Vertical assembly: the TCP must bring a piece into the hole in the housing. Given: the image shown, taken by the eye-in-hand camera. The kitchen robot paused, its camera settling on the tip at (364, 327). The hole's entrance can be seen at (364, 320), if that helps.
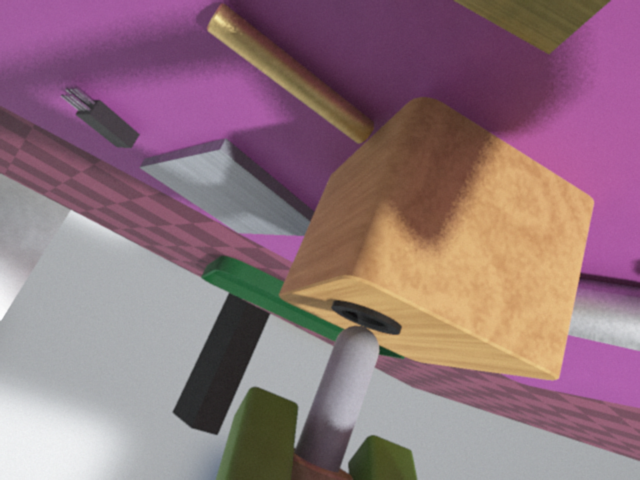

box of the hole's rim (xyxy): [344, 311, 386, 329]
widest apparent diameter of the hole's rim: 45 px
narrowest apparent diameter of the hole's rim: 8 px
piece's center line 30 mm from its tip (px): (324, 439)
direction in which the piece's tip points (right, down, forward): [0.37, -0.88, 0.31]
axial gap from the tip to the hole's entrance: 2.1 mm
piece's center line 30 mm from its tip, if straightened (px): (324, 439)
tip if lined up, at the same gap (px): (362, 327)
